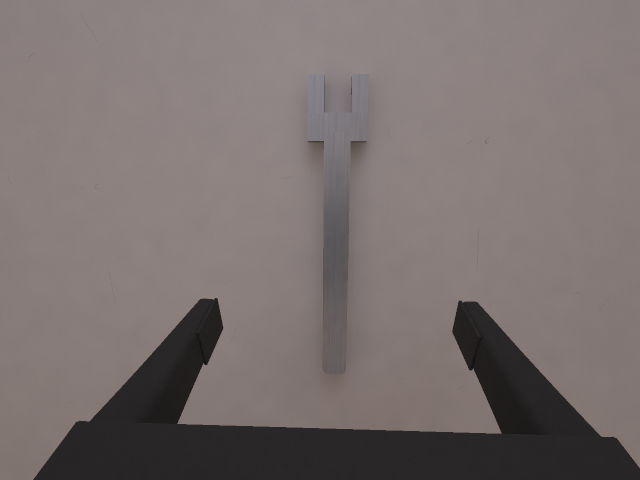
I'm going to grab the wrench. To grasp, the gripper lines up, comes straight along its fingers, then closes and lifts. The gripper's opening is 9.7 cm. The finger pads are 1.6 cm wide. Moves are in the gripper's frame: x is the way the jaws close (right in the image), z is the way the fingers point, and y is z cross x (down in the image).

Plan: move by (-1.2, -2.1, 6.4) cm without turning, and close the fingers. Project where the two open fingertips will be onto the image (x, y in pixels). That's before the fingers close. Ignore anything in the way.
(230, 209) and (402, 209)

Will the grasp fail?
No.
